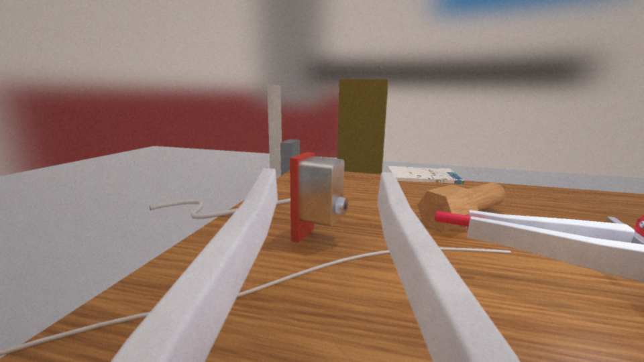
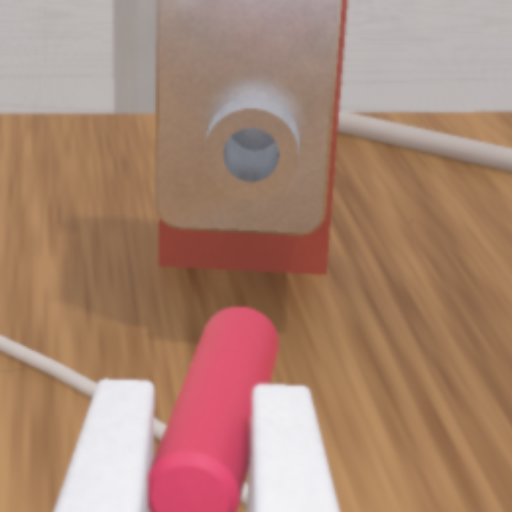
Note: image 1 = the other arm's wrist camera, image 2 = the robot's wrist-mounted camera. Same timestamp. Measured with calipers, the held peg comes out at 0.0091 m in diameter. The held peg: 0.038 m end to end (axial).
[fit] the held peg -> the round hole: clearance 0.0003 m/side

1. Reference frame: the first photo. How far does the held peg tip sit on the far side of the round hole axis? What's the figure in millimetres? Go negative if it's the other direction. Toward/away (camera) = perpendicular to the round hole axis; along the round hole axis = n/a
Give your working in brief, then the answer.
The first photo: leading end at (435, 216), round hole at (345, 206)
The second photo: leading end at (241, 339), round hole at (251, 155)
Let g be the gap along the axis, d the offset away from the first photo's camera, and s the offset downward in the first photo
s ≈ -4.6 mm
In the first photo it looks 78.8 mm out along the axis: 0.95 g + 0.31 d = 78.8
In the second photo it looks 1.6 mm across the axis (right is positive): 0.96 d - 0.29 s = 1.6
Solving: g = 82.9 mm, d = 0.3 mm
=> +0.3
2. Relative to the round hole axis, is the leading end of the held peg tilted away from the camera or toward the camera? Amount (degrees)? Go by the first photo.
5° away
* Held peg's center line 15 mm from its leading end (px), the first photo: (453, 218)
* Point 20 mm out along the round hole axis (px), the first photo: (365, 209)
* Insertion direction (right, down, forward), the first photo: [-0.92, -0.12, 0.38]
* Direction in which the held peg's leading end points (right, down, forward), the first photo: [-0.88, -0.10, 0.46]
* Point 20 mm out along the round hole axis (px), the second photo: (246, 193)
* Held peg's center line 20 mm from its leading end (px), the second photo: (217, 413)
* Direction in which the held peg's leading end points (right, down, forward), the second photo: [0.15, -0.44, 0.89]
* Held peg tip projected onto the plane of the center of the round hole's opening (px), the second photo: (263, 131)
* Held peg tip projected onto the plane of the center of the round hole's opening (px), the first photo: (346, 201)
